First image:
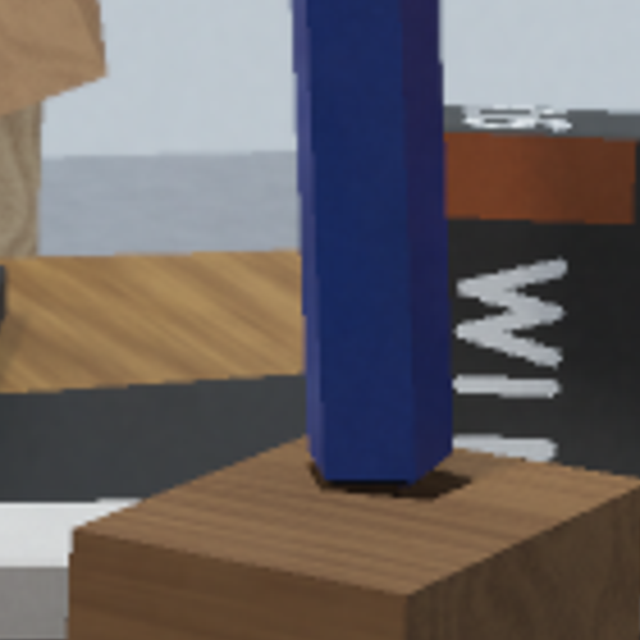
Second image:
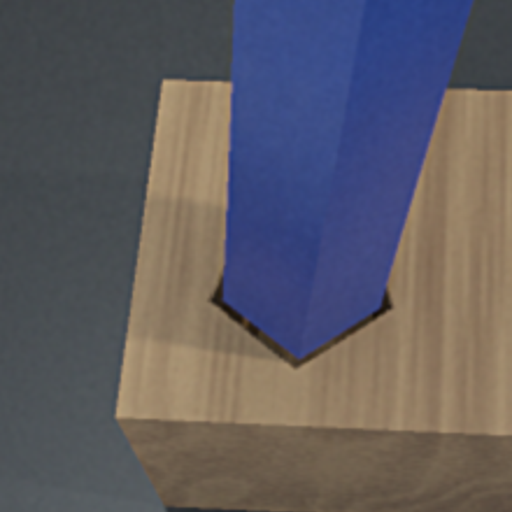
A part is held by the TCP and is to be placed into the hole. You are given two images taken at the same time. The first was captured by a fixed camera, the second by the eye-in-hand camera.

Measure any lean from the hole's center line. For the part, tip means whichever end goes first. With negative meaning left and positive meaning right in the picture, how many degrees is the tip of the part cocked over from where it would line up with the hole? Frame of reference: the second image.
-7°

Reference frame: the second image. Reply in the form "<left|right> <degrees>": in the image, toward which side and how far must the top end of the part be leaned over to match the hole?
left 7

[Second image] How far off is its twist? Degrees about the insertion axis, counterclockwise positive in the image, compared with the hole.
+2

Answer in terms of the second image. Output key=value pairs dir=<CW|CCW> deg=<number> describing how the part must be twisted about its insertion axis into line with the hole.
dir=CW deg=2

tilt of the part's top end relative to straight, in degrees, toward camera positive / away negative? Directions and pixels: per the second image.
+3°

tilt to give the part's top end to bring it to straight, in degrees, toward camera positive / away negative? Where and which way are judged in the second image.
-3°

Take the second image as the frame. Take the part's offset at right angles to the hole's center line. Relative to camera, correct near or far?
Far

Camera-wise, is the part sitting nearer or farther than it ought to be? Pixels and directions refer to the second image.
nearer
